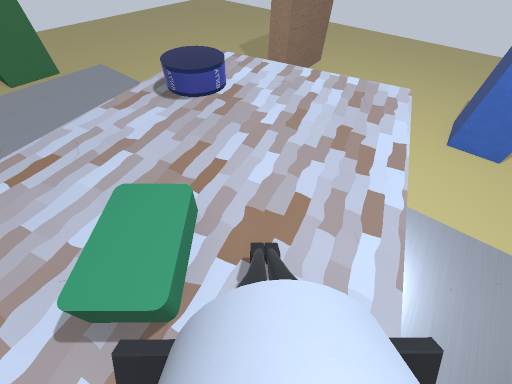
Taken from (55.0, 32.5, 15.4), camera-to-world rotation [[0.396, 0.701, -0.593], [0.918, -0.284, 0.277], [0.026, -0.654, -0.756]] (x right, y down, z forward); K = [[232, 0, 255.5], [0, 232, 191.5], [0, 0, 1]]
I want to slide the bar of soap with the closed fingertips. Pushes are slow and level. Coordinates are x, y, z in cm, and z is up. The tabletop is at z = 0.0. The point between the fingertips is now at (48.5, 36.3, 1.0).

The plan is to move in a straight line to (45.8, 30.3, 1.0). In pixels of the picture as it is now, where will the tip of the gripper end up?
(166, 246)

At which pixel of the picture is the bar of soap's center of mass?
(143, 244)

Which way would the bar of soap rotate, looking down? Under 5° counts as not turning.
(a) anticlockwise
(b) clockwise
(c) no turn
c

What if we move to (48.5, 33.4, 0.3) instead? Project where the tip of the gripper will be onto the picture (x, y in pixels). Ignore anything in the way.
(223, 267)

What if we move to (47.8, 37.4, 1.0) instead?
(273, 234)

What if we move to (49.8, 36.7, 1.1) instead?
(277, 262)

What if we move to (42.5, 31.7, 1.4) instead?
(176, 201)

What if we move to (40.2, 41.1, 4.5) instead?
(276, 124)
